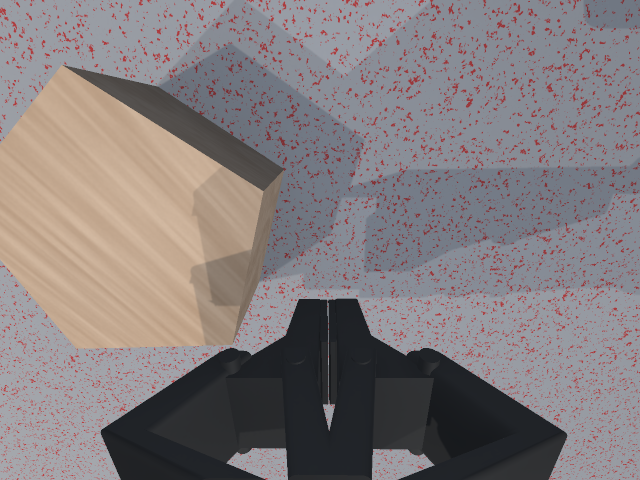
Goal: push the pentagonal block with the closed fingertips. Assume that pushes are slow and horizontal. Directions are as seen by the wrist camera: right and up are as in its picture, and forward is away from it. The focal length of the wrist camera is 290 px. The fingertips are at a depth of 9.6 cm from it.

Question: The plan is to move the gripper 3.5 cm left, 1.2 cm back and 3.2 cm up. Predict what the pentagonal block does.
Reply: It slides, and turns counterclockwise by about 15° (seen from above).
